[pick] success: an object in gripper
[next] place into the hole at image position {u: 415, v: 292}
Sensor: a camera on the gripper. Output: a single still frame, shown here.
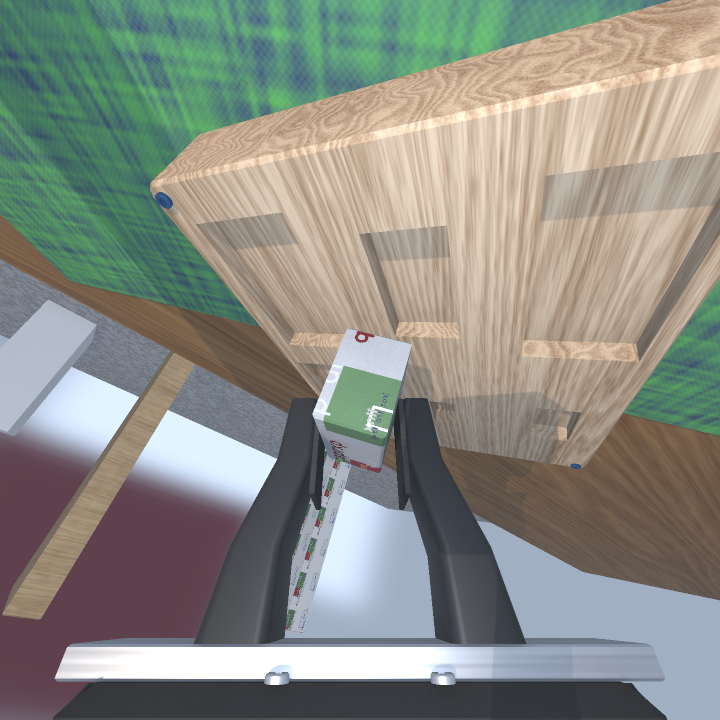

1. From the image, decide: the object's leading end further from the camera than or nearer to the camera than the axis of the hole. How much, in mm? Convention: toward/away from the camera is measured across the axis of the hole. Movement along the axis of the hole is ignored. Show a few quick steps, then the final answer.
Leading end at (377, 368), hole at (415, 292)
Gap along the axis ≈ 18.3 mm
Pushed straight in, it lands at (388, 330)
Its miss has a component of 43.4 px further from the camera
Scale that way ≈ 1.71 px/mm
Offset = 43.4 / 1.71 = 25.4 mm
=> Further, 25.4 mm

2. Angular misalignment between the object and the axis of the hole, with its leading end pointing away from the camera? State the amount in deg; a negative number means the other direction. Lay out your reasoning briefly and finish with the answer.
Leading end at (377, 368)
30 mm back along its center line: (353, 443)
If it were straight, that would be at (356, 443)
The difference has a component of 0.4 px further from the camera
At about 0.85 px/mm, that's 0.4 / 0.85 = 0.5 mm
Its tail end leans asin(0.5 / 30) = 1° that way, so its leading end points nearer to the camera
=> -1

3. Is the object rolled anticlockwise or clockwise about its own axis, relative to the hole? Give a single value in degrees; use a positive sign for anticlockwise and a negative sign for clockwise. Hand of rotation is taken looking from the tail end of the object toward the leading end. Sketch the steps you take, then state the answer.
Across its leading end, its midline runs from (352, 362) to (403, 375)
Matched to the hole, that would run from (353, 366) to (403, 371)
So it's rolled about 17° clockwise
=> -17

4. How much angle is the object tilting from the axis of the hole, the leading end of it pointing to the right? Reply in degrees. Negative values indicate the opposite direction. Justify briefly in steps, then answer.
Leading end at (377, 368)
30 mm back along its center line: (353, 443)
If it were straight, that would be at (356, 443)
The difference has a component of 3.0 px to the left
At about 2.97 px/mm, that's 3.0 / 2.97 = 1.0 mm
Its tail end leans asin(1.0 / 30) = 2° that way, so its leading end points to the right
=> 2

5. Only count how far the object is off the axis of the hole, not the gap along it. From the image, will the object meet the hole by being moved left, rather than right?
No

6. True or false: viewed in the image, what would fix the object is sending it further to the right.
True

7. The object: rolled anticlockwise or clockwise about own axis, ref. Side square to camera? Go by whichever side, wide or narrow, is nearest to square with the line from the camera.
Anticlockwise

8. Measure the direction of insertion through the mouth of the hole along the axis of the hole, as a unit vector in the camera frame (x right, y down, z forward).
[0.27, -0.83, 0.49]

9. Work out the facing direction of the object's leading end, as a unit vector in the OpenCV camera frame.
[0.30, -0.83, 0.48]

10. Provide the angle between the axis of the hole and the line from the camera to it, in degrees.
47°

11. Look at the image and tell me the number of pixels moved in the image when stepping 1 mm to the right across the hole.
3.0
